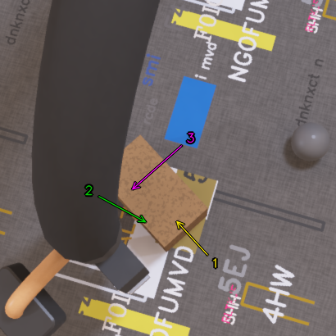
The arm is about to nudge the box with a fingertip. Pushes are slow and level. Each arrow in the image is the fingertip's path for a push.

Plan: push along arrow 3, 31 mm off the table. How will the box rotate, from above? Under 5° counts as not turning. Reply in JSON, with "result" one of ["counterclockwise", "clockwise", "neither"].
{"result": "counterclockwise"}
